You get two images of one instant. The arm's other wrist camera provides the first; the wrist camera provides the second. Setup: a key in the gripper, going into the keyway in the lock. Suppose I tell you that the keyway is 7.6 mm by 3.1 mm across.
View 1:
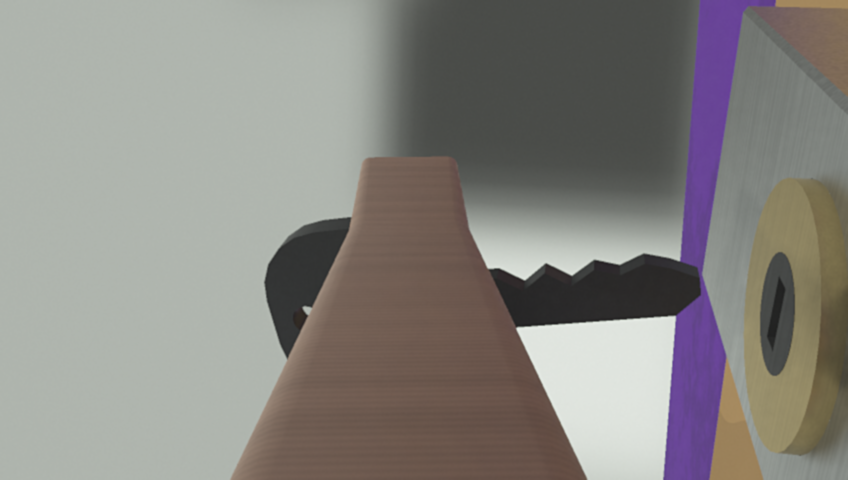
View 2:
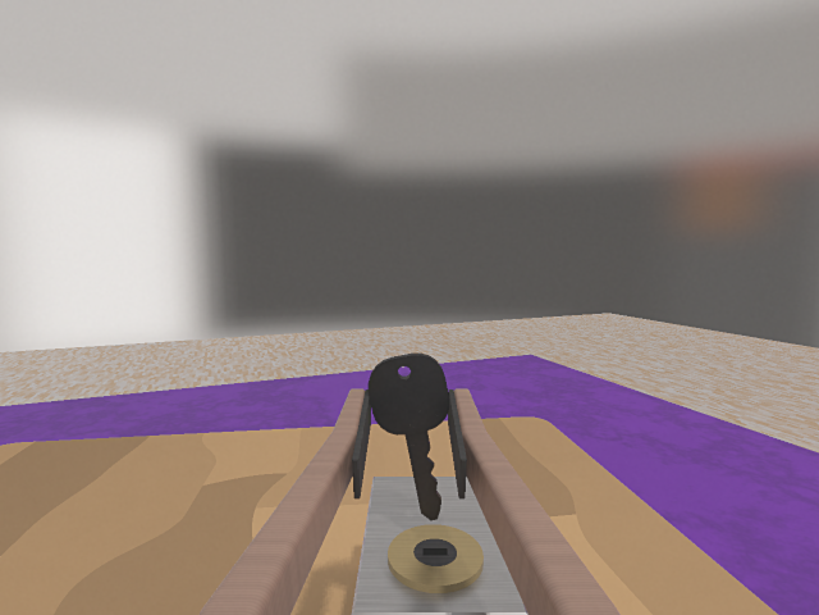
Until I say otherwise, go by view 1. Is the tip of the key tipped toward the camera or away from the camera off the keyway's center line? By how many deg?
7 degrees toward
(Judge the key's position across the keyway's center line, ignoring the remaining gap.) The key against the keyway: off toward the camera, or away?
away
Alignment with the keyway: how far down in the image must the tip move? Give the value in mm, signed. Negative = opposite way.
3.0
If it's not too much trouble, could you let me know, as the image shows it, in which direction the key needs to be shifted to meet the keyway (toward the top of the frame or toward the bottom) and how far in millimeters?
Toward the bottom of the frame, 3.0 mm
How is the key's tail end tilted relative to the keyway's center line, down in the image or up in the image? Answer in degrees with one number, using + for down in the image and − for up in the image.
9
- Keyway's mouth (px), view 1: (776, 313)
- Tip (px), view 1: (699, 280)
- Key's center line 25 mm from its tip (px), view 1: (486, 298)
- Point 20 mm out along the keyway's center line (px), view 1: (586, 299)
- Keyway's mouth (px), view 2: (435, 552)
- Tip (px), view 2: (433, 517)
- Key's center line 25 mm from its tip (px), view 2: (418, 442)
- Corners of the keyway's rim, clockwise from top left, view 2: (422, 548), (447, 548), (448, 555), (422, 555)
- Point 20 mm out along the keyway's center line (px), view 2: (435, 490)
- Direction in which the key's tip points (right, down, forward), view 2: [0.19, 0.98, 0.09]
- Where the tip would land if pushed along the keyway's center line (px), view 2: (433, 538)
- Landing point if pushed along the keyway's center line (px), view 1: (763, 285)
